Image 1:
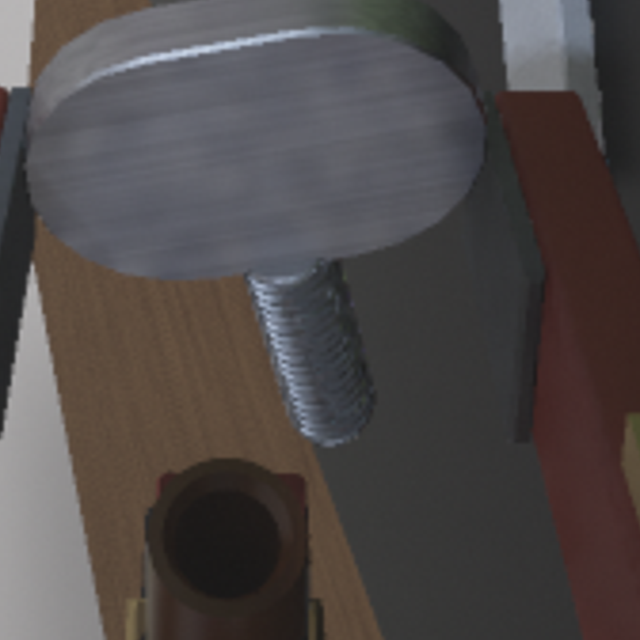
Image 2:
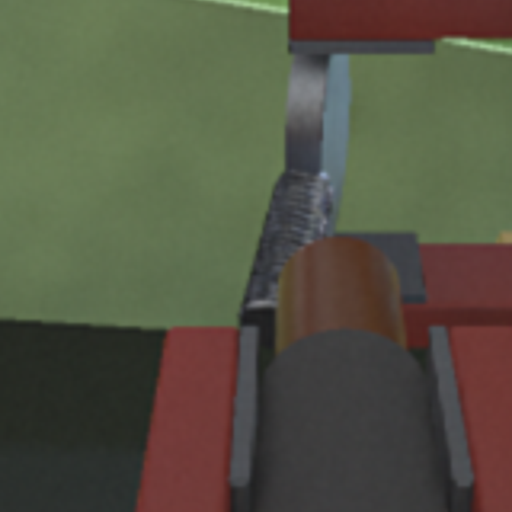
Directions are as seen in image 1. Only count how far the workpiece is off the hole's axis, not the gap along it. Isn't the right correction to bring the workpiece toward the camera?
Yes
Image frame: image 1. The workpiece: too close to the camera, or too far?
Too far
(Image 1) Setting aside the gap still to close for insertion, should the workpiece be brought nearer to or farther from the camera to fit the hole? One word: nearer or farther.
nearer
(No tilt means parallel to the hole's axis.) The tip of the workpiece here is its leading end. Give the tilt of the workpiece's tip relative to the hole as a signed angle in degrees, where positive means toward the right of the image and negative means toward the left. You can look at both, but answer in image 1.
+12°
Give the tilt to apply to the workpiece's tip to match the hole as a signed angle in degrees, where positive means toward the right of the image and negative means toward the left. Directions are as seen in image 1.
-12°
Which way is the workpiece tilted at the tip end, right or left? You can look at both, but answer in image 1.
Right
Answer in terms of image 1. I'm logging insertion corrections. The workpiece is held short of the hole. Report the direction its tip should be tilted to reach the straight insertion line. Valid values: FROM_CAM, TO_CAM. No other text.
TO_CAM
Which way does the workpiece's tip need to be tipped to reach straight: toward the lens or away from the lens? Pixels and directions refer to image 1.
Toward the lens, by 12°.
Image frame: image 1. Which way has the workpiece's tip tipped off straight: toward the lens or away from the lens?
Away from the lens, by 12°.
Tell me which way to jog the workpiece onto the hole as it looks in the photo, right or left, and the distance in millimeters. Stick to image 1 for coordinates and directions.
Left, 8.3 millimeters
